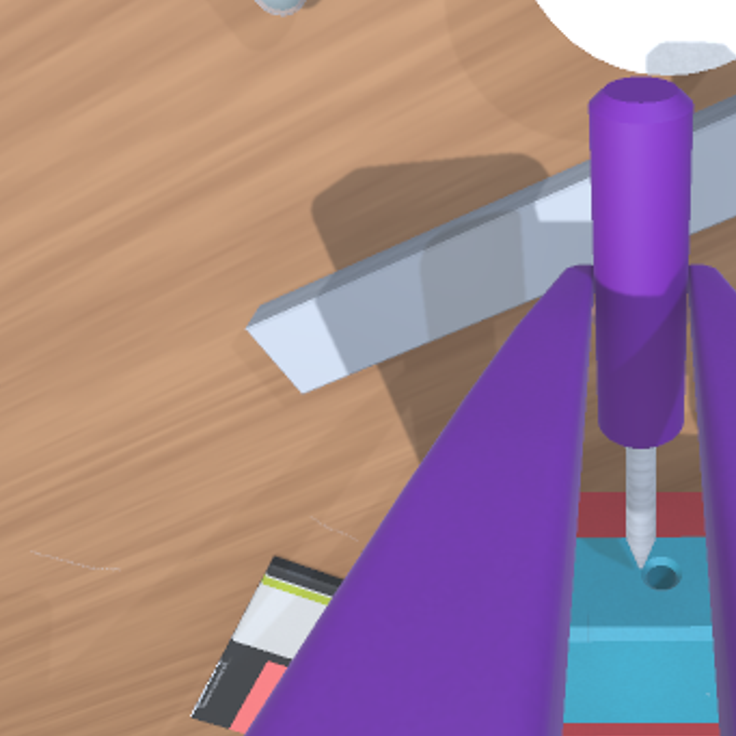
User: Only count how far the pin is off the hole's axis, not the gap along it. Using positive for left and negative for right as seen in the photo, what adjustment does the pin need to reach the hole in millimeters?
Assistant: -3.7 mm
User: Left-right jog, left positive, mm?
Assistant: -3.7 mm
